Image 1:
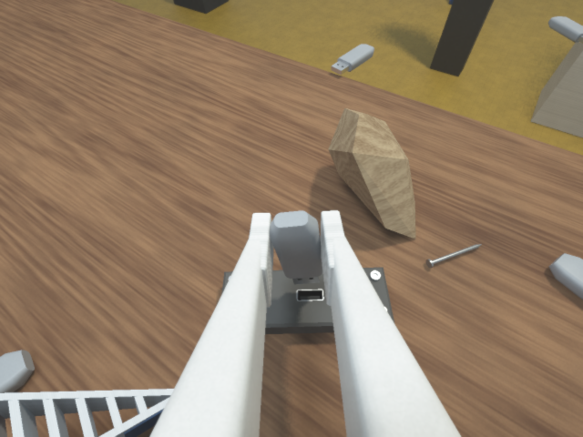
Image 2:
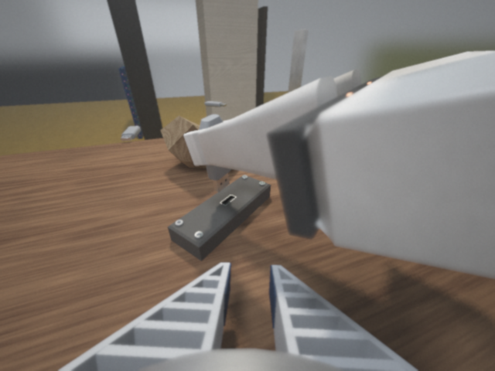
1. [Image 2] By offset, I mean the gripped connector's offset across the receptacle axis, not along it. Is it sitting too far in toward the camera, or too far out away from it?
Too far out away from it

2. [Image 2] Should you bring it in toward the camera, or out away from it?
In toward the camera

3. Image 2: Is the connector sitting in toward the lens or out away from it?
out

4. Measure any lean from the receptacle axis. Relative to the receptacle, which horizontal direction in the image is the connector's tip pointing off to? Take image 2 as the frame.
Right

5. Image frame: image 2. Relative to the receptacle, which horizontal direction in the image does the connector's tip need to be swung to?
Left

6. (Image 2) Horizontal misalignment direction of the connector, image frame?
left

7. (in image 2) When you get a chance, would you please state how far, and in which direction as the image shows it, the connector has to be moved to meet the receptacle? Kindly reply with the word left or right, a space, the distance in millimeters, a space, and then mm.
right 3.9 mm

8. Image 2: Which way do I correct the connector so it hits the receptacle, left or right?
right

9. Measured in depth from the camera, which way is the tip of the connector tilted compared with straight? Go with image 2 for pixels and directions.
Away from the camera

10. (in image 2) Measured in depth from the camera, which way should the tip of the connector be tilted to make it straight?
Toward the camera

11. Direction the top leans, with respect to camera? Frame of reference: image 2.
Toward the camera.
